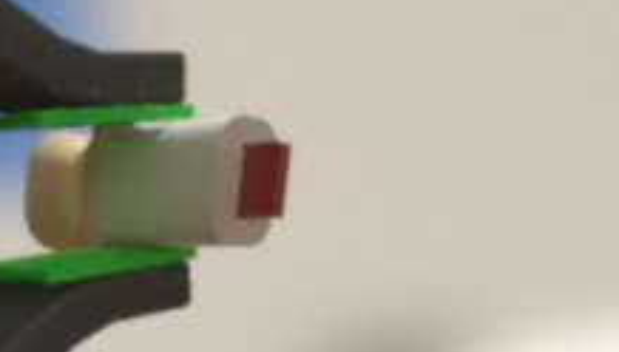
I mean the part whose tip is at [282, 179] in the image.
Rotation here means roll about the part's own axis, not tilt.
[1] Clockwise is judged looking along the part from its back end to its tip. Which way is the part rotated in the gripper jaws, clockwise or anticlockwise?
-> Anticlockwise
